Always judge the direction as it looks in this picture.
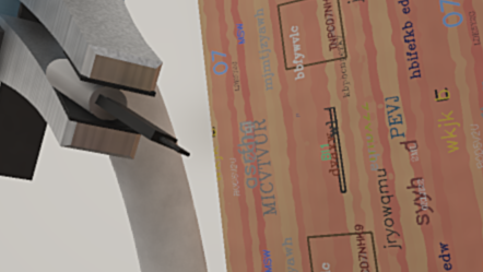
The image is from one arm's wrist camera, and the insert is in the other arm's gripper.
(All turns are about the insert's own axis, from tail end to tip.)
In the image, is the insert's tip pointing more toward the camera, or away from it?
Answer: Toward
